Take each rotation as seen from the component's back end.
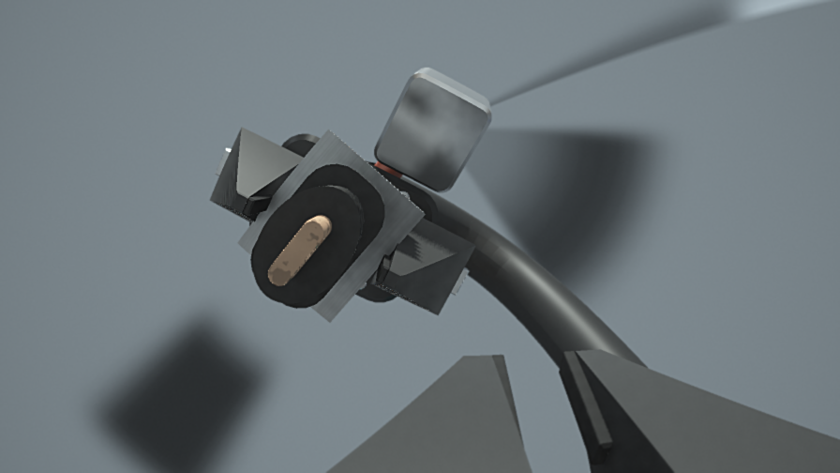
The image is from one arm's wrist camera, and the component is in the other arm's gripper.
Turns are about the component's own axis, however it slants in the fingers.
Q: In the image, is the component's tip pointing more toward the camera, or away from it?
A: toward

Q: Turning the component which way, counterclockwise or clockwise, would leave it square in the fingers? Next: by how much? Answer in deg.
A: 14° clockwise

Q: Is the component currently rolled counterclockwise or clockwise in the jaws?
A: counterclockwise
